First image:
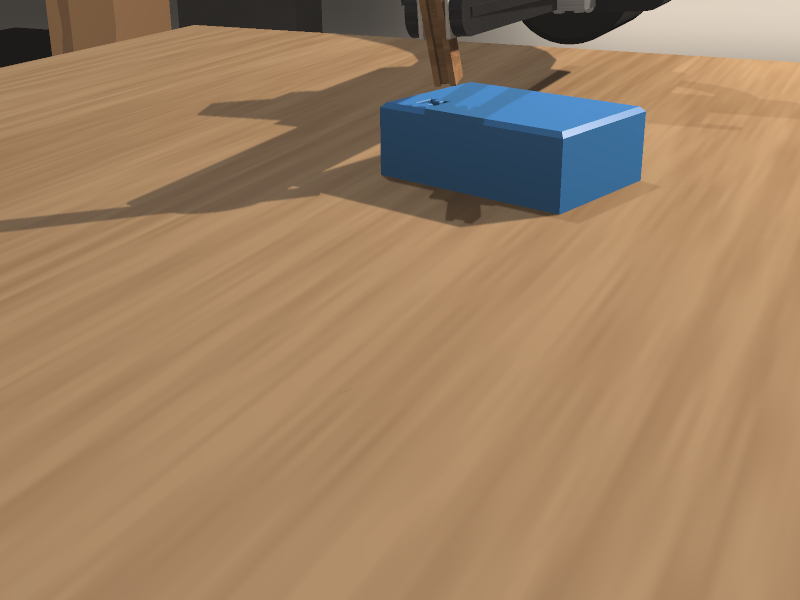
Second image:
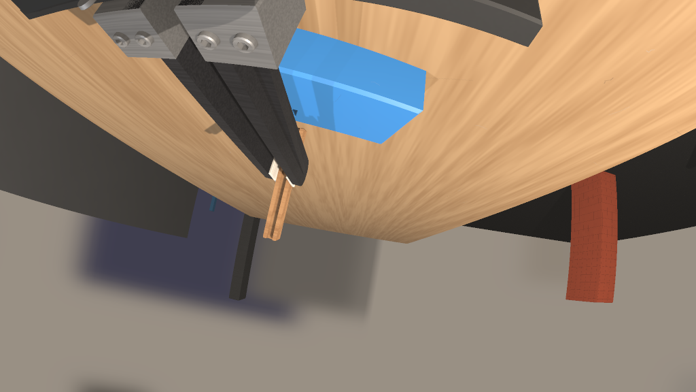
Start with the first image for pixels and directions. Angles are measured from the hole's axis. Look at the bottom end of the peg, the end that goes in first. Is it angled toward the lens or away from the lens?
away
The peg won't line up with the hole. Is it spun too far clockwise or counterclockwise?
It's spun 18.4° too far counterclockwise.
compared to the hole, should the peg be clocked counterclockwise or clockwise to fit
clockwise
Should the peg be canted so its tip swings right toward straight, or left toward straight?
Left
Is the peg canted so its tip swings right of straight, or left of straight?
Right
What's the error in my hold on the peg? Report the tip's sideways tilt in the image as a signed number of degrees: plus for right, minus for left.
10.0°
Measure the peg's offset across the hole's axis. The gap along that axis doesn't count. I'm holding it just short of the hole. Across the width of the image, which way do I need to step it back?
To the left.
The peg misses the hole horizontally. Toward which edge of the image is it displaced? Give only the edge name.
right
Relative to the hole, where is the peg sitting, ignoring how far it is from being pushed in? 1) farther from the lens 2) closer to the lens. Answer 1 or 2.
2
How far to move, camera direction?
5 mm away from the camera.
